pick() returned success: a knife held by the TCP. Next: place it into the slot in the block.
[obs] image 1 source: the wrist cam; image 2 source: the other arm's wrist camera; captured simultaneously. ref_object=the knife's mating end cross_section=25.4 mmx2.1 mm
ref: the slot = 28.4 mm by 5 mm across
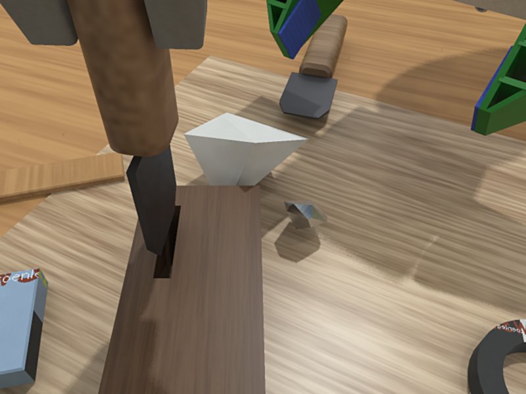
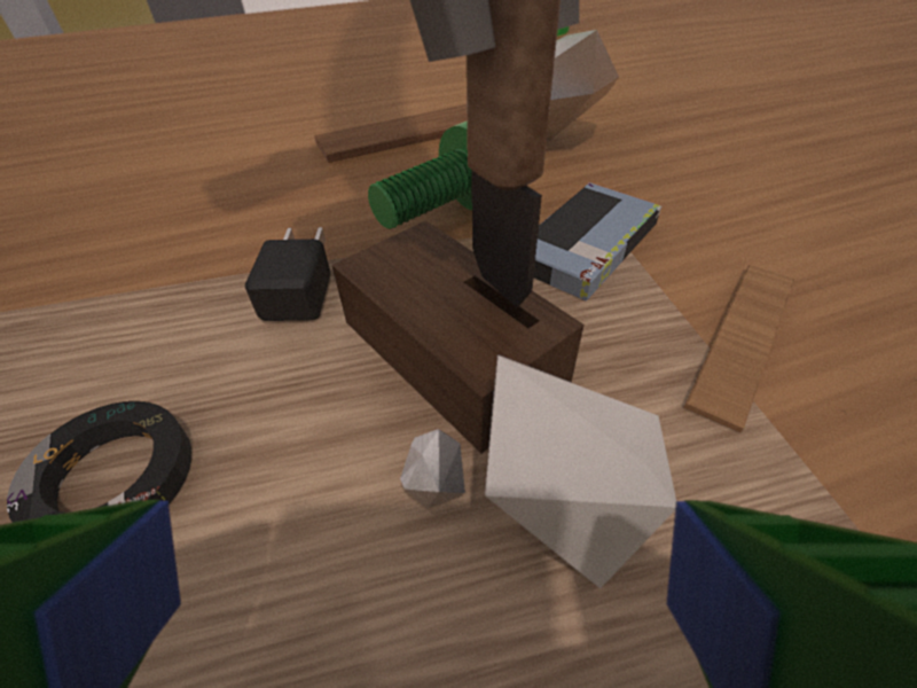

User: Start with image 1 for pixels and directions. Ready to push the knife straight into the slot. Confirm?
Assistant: Not yet. Turn the knife 6.9 degrees anticlockwise, as seen from its top. Then slide it straight in.
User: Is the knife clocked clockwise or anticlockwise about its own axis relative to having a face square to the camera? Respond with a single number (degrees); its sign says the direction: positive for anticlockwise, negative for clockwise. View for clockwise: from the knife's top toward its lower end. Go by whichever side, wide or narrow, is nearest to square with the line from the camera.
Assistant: -23.0
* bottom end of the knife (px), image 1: [166, 232]
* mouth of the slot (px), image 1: [168, 239]
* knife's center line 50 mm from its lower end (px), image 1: [136, 89]
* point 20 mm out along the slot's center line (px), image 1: [158, 194]
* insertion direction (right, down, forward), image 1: [-0.03, 0.69, 0.72]
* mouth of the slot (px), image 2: [500, 300]
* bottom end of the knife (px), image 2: [500, 290]
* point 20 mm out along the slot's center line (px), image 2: [502, 245]
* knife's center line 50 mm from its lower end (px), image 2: [506, 120]
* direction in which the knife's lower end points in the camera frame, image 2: [0.03, 0.70, 0.71]
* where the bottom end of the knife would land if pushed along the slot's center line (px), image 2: [499, 300]
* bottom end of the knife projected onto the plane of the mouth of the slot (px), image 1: [167, 239]
